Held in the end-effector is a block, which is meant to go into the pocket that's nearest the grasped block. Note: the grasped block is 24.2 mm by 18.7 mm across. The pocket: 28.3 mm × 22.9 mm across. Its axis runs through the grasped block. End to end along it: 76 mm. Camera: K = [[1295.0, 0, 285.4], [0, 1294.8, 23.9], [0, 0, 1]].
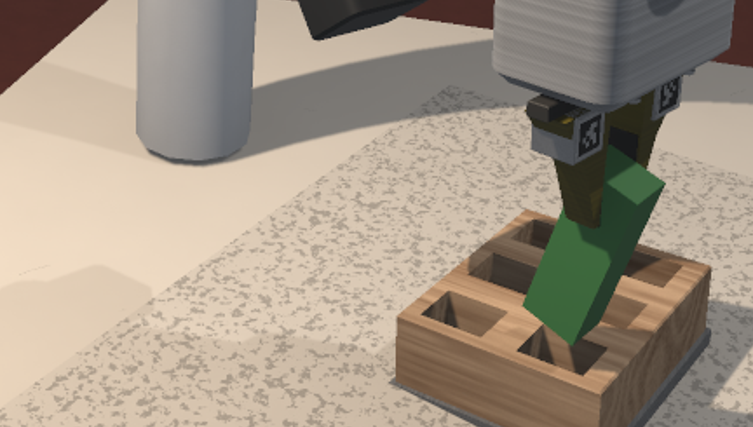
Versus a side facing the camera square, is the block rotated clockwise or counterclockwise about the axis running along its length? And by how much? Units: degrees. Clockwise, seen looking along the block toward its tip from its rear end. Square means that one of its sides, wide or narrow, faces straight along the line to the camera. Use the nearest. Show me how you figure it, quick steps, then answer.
Across its tip, its midline runs from (535,295) to (585,334)
Square to the camera, that would run from (531,300) to (590,329)
So it's rolled about 19° clockwise
Final answer: Clockwise, 19°
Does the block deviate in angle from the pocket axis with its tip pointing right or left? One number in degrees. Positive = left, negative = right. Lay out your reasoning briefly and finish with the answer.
Tip at (560,314)
50 mm back along its center line: (600,224)
If it were straight, that would be at (567,199)
The difference has a component of 34.2 px right
At about 2.79 px/mm, that's 34.2 / 2.79 = 12.3 mm
Its rear end leans asin(12.3 / 50) = 14° that way, so its tip points left
Final answer: 14
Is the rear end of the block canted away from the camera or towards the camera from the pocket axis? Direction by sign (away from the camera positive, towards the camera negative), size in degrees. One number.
-14
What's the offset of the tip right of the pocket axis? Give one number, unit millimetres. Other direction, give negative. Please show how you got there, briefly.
Tip at (560,314), pocket at (562,349)
Gap along the axis ≈ 15.6 mm
Pushed straight in, it lands at (558,349)
Its miss has a component of 3.8 px left
Scale that way ≈ 2.63 px/mm
Offset = 3.8 / 2.63 = 1.4 mm
Final answer: -1.4
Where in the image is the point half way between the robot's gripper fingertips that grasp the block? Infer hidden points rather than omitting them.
(601,211)
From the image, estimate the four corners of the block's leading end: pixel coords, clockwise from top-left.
(521,306), (549,284), (599,323), (571,346)
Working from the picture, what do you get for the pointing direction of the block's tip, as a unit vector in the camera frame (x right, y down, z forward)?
[-0.17, 0.79, 0.59]
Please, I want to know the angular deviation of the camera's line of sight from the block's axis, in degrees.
45°
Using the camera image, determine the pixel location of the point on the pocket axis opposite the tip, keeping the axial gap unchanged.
(564,314)
